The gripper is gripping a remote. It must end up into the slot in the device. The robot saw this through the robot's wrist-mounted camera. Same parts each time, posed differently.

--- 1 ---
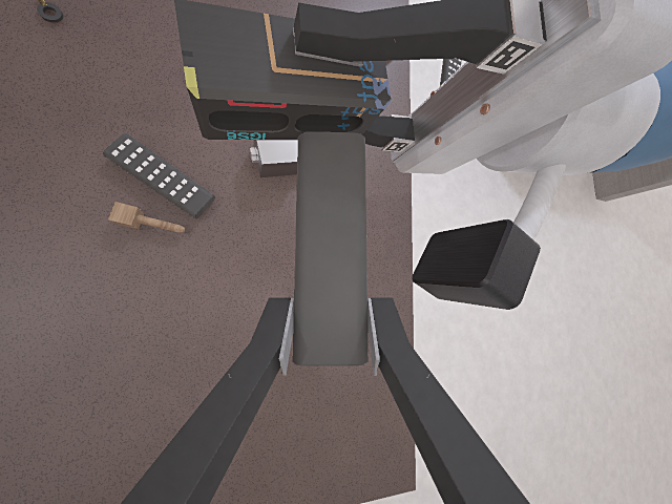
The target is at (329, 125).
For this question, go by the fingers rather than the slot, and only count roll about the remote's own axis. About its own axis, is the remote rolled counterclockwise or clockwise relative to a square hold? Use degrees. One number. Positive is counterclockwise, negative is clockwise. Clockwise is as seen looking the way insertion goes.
-1.5

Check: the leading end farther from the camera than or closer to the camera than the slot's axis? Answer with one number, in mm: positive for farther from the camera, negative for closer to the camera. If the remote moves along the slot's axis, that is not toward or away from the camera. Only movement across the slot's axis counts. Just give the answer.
0

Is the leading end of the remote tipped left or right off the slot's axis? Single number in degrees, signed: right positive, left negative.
8.3
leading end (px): (331, 140)

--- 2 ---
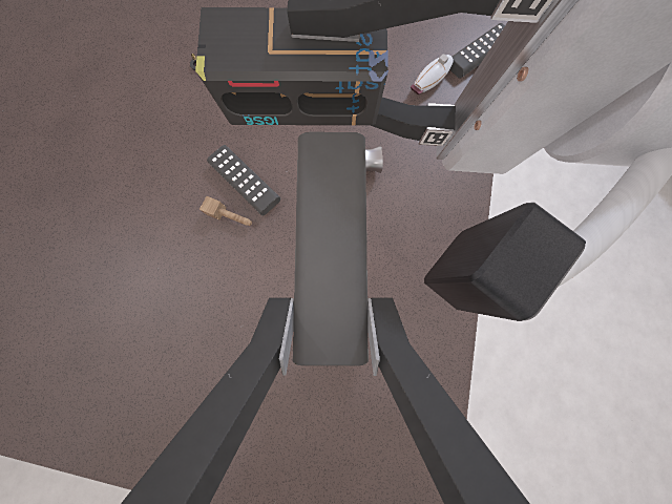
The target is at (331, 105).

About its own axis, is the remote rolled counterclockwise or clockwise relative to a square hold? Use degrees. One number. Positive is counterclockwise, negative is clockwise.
0.0

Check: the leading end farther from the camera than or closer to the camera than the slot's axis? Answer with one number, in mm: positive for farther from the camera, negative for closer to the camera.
0

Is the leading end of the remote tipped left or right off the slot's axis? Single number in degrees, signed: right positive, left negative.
0.0
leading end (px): (331, 140)

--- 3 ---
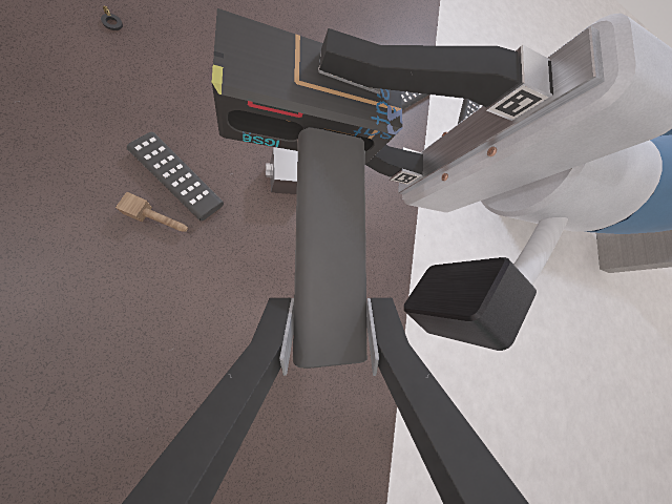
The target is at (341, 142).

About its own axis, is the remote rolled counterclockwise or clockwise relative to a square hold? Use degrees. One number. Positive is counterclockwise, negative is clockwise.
-19.6

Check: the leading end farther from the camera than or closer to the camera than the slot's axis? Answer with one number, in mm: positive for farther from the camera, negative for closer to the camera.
-5

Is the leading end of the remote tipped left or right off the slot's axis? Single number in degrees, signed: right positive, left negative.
0.0
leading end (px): (331, 140)

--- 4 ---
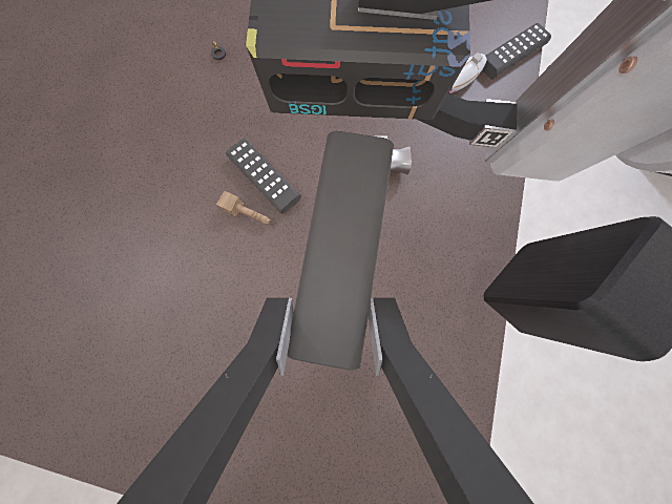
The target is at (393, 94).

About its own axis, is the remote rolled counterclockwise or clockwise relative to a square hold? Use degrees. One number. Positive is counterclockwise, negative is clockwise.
1.1

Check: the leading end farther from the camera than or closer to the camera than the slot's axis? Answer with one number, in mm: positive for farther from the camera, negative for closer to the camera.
13

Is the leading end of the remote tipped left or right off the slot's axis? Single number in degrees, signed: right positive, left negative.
6.9
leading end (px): (360, 142)
